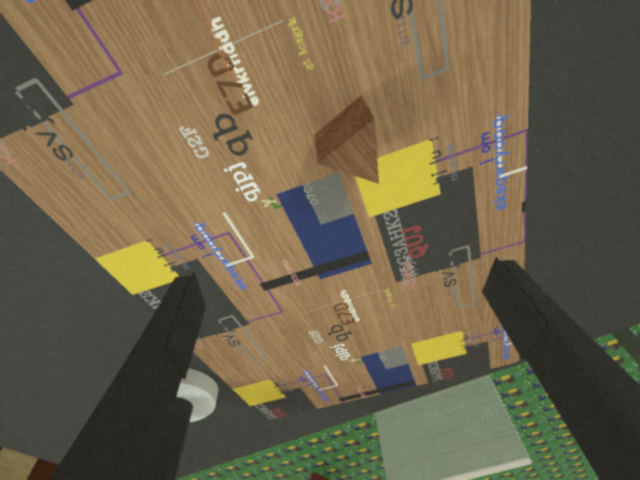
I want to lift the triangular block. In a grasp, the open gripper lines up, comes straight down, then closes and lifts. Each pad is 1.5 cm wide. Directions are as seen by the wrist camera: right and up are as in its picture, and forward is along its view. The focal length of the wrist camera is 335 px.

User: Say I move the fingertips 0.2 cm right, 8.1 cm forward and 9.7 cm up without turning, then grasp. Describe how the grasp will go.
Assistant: The fingers miss it, and close on air.

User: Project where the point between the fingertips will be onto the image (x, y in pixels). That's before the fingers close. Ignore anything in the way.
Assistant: (338, 84)
